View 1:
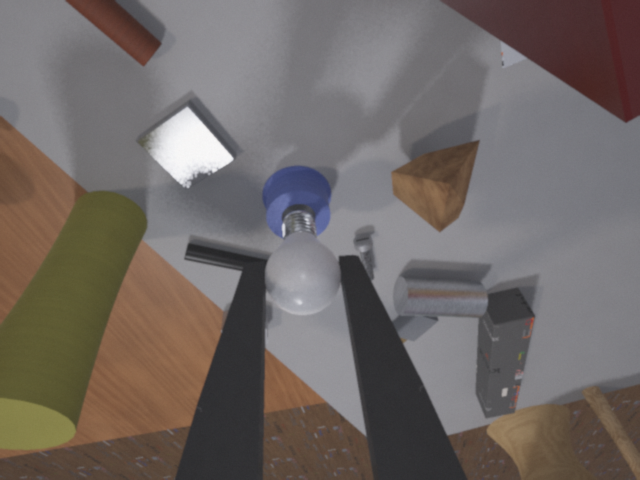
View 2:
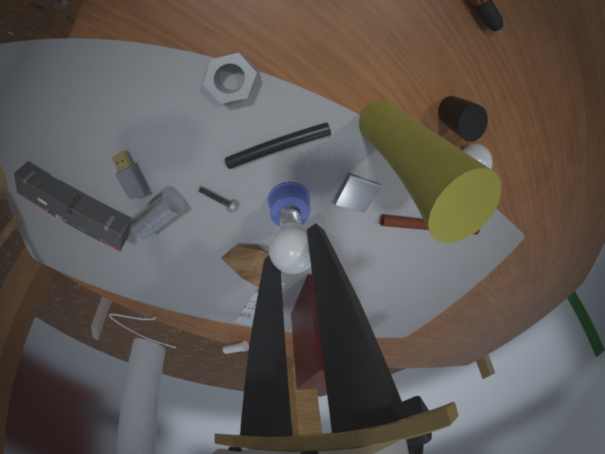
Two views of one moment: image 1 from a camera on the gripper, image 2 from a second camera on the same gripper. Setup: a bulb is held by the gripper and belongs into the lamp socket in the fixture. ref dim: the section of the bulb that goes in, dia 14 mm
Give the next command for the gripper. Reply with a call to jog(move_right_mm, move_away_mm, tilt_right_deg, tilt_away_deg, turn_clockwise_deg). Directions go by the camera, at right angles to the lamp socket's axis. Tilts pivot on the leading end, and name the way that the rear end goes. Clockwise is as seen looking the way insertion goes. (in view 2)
jog(0.0, 0.0, 0, 0, 0)
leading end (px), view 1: (299, 222)
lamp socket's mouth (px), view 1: (298, 217)
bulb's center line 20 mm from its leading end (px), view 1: (301, 255)
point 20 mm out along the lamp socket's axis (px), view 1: (301, 249)
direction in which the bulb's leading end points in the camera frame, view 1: [-0.09, -0.67, 0.74]
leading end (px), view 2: (290, 216)
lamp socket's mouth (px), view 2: (290, 213)
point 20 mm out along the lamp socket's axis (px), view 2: (291, 233)
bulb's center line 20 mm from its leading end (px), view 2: (291, 237)
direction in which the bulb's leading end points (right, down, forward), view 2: [-0.09, -0.67, 0.74]
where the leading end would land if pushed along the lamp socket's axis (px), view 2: (290, 213)
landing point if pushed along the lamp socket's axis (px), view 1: (298, 217)
